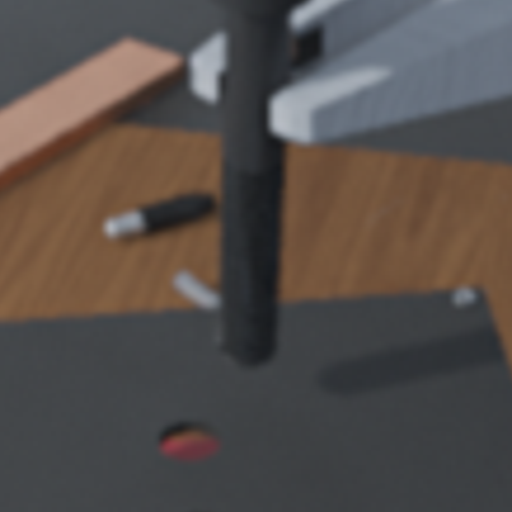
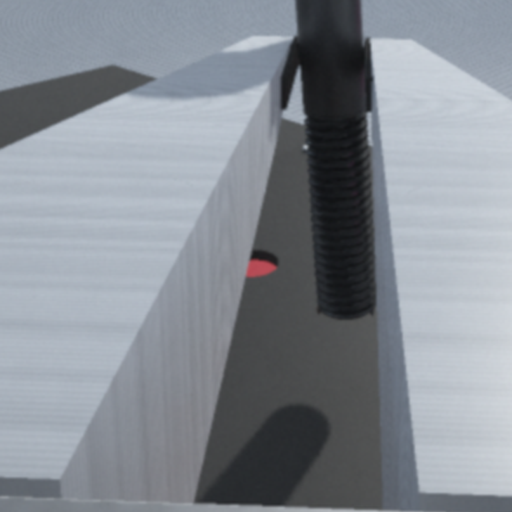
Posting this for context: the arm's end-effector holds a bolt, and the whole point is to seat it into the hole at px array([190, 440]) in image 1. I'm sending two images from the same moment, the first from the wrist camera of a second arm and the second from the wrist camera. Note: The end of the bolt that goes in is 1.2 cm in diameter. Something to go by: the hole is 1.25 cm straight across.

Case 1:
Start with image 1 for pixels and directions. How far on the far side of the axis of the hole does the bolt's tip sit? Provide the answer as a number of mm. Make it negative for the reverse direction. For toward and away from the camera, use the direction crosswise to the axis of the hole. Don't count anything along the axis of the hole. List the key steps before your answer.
Image 1: lower end at [247, 349], hole at [190, 440]
Image 2: lower end at [347, 303], hole at [345, 309]
Let g be the gap along the axis, d the offset away from image 1's camera, and s the offset to the right in image 1
s ≈ 12.2 mm
In image 1 it looks 16.4 mm out along the axis: 0.81 g + 0.59 d - 0.01 s = 16.4
In image 2 it looks 1.0 mm out along the axis: 0.84 g - 0.37 d - 0.41 s = 1.0
Solving: g = 12.1 mm, d = 11.3 mm
Final answer: 11.3
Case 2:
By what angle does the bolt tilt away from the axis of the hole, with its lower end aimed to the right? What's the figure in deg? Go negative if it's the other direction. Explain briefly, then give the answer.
Lower end at [247, 349]
50 mm back along its center line: [256, 95]
If it were straight, that would be at [241, 86]
The difference has a component of 14.2 px to the right
At about 5.88 px/mm, that's 14.2 / 5.88 = 2.4 mm
Its back end leans asin(2.4 / 50) = 3° that way, so its lower end points to the left
Final answer: -3
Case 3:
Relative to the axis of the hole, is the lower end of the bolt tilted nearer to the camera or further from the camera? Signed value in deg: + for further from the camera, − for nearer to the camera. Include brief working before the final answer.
Lower end at [247, 349]
50 mm back along its center line: [256, 95]
If it were straight, that would be at [241, 86]
The difference has a component of 8.4 px nearer to the camera
At about 2.76 px/mm, that's 8.4 / 2.76 = 3.0 mm
Its back end leans asin(3.0 / 50) = 3° that way, so its lower end points further from the camera
Final answer: 3
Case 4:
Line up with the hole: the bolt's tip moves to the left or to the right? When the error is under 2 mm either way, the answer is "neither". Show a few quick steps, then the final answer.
Lower end at [247, 349], hole at [190, 440]
Gap along the axis ≈ 12.1 mm
Pushed straight in, it lands at [249, 403]
Its miss has a component of 60.4 px to the right
Scale that way ≈ 4.97 px/mm
Offset = 60.4 / 4.97 = 12.2 mm
Final answer: Left
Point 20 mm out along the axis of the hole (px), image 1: [184, 349]
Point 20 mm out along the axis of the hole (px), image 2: [347, 225]
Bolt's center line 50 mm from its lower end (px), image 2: [331, 54]
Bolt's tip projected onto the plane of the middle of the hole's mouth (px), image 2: [346, 357]
